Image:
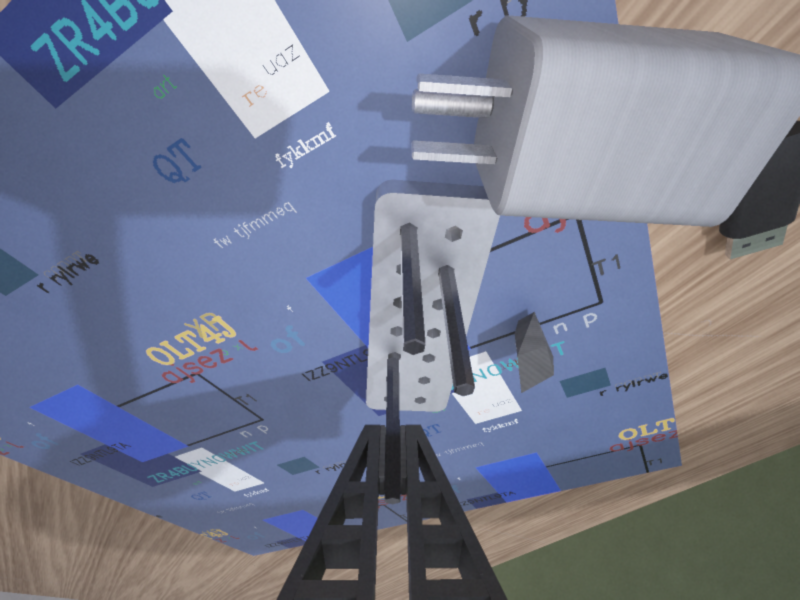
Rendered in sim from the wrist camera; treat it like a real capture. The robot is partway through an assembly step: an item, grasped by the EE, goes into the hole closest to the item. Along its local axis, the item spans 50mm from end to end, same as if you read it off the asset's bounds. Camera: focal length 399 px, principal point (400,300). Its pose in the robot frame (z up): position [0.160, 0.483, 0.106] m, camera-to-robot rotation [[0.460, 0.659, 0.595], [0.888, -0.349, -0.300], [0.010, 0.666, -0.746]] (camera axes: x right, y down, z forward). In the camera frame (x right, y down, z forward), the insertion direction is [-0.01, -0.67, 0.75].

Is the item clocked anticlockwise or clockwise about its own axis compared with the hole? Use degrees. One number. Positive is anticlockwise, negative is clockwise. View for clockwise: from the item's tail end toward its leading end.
4
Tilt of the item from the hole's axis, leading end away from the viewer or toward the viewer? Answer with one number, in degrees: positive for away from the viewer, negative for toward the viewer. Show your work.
If it were straight, the item would be seen about 50° from end-on
It's seen about 50° from end-on
Its tail end leans 50 - 50 = 0°
Final answer: 0
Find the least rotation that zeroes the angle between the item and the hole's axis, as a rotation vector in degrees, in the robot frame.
[0, 0, 0]
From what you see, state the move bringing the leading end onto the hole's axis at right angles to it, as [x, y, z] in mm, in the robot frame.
[0.3, 0.4, 0.0]
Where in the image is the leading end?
(393,360)
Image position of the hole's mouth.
(394,356)
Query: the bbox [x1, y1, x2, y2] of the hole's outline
[387, 352, 401, 361]
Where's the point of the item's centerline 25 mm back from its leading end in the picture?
(392,420)
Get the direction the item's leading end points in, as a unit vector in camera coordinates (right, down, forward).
[-0.01, -0.67, 0.75]
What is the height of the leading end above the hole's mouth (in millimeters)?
2.0 mm
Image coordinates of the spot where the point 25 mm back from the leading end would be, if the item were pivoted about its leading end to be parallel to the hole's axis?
(392,420)
